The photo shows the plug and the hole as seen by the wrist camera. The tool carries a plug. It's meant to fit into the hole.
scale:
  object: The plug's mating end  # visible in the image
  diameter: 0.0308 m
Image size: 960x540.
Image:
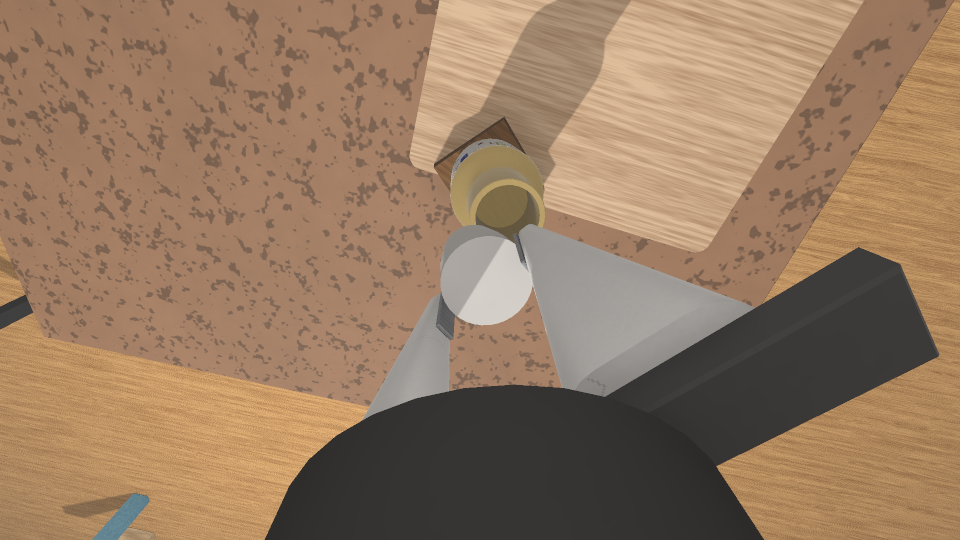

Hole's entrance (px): x=507, y=217
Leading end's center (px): x=473, y=255
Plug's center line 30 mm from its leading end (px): x=484, y=276
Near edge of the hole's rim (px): x=499, y=186
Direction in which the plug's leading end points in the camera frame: [-0.12, -0.30, 0.95]
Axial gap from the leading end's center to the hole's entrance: 28 mm
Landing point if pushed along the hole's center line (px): x=471, y=235
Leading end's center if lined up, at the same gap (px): x=515, y=234
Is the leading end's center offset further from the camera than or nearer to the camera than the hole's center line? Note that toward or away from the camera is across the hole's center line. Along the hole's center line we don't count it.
Further
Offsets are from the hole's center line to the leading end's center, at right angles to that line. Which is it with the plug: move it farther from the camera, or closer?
Move it closer to the camera, 4 mm.
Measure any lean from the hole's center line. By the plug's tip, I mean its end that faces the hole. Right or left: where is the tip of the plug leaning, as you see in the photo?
left
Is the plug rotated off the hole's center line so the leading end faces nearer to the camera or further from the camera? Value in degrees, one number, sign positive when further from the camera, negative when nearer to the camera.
+3.5
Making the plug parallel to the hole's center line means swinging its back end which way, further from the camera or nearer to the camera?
Further
